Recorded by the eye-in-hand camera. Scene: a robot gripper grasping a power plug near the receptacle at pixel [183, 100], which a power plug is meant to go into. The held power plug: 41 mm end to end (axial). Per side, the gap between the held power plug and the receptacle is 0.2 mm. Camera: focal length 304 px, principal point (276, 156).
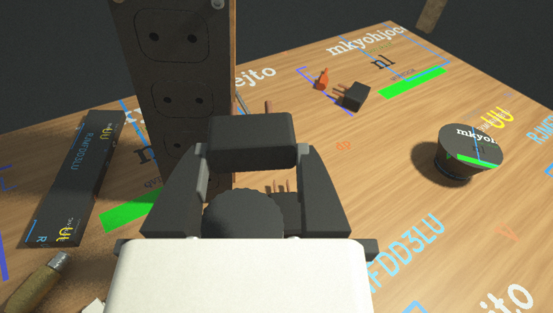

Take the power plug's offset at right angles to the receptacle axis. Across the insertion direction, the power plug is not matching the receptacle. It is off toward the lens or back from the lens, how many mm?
Toward the lens, 21 mm.

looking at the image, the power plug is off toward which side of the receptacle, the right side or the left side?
the right side

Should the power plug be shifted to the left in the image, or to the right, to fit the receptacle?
It should be shifted to the left.

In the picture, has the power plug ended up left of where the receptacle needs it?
No

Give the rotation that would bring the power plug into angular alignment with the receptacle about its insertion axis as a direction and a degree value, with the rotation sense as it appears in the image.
clockwise 6.1 deg
